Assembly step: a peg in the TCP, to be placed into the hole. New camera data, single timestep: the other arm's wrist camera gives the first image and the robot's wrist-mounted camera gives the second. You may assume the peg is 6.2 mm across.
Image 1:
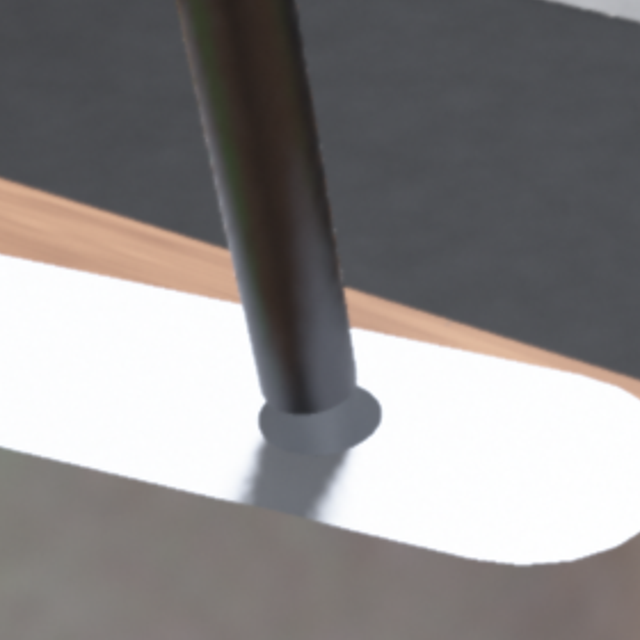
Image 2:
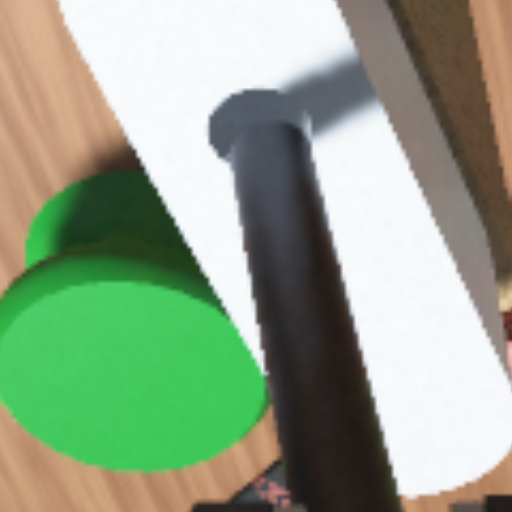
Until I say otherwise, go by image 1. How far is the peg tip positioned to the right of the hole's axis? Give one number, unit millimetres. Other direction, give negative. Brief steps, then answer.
Tip at x=308, y=380, hole at x=320, y=416
Gap along the axis ≈ 3.4 mm
Pushed straight in, it lands at x=312, y=424
Its miss has a component of 7.8 px left
Scale that way ≈ 15.83 px/mm
Offset = 7.8 / 15.83 = 0.5 mm
Answer: -0.5
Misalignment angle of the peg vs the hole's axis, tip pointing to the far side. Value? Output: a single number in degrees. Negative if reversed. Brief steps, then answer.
Tip at x=308, y=380
20 mm back along its center line: x=257, y=111
If it were straight, that would be at x=280, y=89
The difference has a component of 18.0 px to the near side
At about 8.78 px/mm, that's 18.0 / 8.78 = 2.1 mm
Its tail end leans asin(2.1 / 20) = 6° that way, so its tip points to the far side
Answer: +6
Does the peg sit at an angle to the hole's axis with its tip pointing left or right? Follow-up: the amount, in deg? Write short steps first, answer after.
Tip at x=308, y=380
20 mm back along its center line: x=257, y=111
If it were straight, that would be at x=280, y=89
The difference has a component of 24.7 px left
At about 18.17 px/mm, that's 24.7 / 18.17 = 1.4 mm
Its tail end leans asin(1.4 / 20) = 4° that way, so its tip points right
Answer: Right, 4°
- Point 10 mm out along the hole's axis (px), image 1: x=307, y=283
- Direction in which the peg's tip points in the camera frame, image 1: [0.07, 0.67, 0.74]
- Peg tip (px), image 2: x=270, y=155
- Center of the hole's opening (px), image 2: x=259, y=131
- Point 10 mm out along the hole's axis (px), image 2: x=258, y=212
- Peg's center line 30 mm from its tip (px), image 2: x=330, y=435
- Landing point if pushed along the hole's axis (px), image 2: x=270, y=129
